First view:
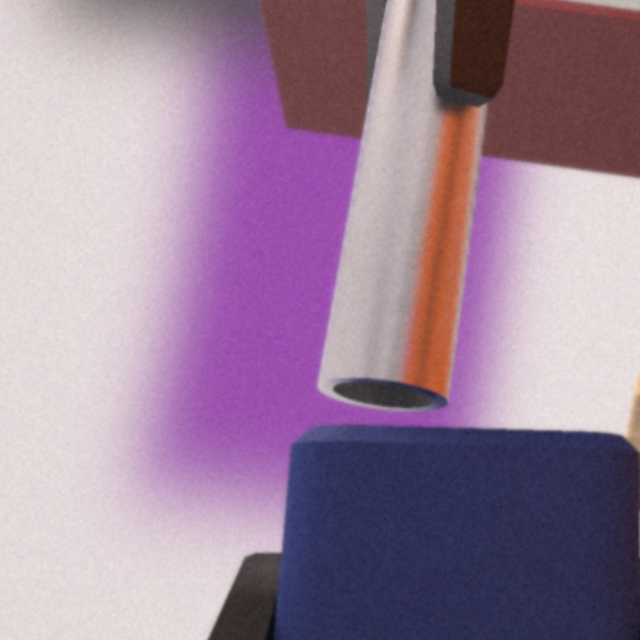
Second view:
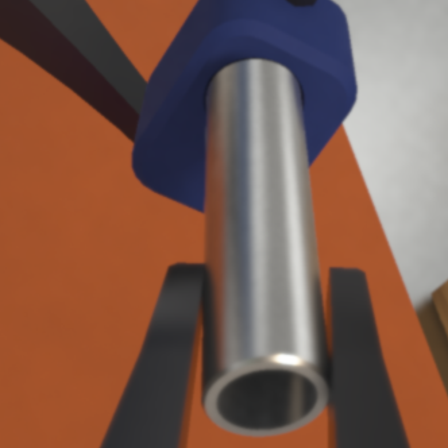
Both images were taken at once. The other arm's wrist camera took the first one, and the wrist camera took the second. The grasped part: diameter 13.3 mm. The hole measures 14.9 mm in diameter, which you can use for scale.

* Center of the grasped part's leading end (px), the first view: (383, 395)
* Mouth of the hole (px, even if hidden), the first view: (410, 436)
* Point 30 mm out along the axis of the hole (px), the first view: (426, 162)
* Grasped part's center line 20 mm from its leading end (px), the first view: (411, 217)
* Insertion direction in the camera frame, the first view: [-0.02, 0.96, -0.26]
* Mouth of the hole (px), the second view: (253, 101)
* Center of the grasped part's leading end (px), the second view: (253, 96)
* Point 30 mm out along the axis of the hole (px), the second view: (249, 239)
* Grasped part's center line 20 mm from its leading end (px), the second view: (258, 199)
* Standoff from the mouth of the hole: 3.9 mm
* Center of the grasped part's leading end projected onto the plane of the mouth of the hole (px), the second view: (254, 81)
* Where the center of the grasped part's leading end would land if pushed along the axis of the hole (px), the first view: (381, 433)
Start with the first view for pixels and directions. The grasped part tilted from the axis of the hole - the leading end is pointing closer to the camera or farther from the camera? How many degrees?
5° closer
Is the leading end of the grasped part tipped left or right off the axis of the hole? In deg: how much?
5° left
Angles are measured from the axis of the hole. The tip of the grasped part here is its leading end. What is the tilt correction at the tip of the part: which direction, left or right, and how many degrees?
Right, 5°
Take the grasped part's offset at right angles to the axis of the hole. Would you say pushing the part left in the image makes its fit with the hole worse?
Yes
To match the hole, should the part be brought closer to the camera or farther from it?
Farther
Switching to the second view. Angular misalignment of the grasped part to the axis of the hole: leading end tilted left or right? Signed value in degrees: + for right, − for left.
-3
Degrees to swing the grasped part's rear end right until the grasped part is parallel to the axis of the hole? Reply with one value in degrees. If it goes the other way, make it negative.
-3
